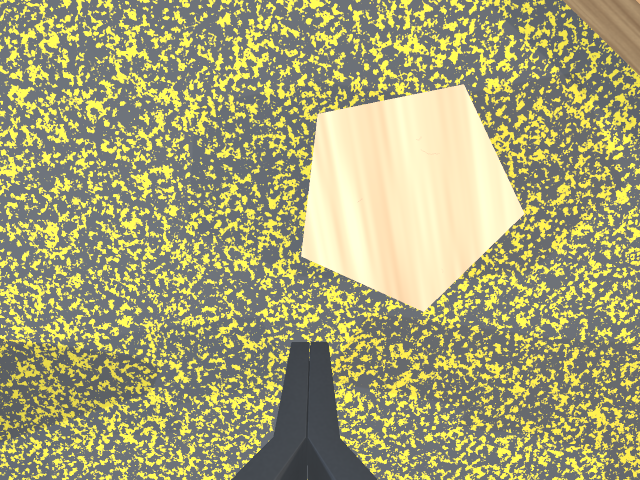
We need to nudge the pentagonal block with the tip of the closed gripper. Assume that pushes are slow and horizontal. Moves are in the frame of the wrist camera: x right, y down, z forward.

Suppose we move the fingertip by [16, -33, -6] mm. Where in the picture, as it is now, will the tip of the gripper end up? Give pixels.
[376, 241]

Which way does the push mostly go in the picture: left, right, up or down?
up

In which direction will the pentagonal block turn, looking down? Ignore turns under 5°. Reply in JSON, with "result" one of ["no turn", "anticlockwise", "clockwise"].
{"result": "no turn"}

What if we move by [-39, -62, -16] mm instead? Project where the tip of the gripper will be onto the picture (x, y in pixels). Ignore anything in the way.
[130, 112]

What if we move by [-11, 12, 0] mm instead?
[266, 413]
